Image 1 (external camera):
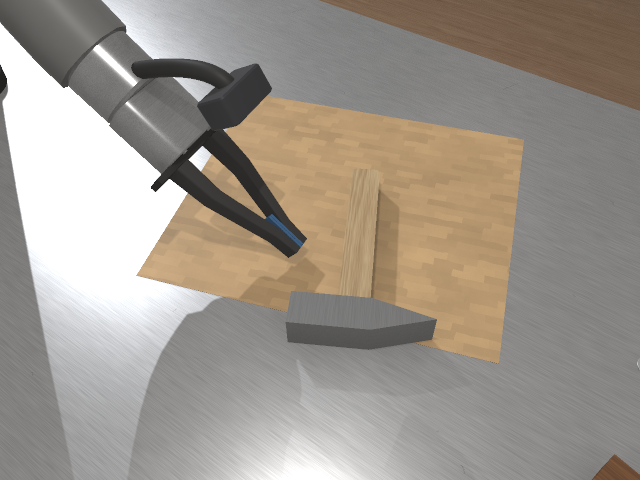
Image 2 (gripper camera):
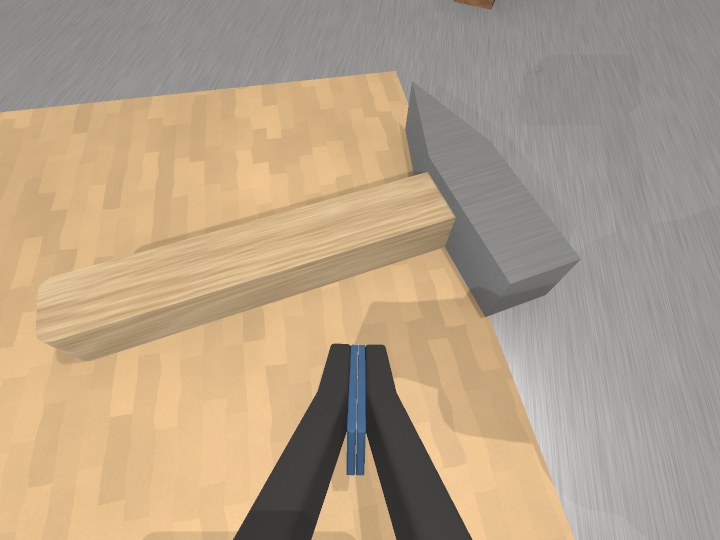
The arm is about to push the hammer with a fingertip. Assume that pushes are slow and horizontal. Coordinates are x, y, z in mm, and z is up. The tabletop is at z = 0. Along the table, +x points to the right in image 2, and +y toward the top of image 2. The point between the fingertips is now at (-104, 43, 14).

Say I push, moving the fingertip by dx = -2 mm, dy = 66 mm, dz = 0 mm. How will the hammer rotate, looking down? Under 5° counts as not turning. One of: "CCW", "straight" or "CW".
CW
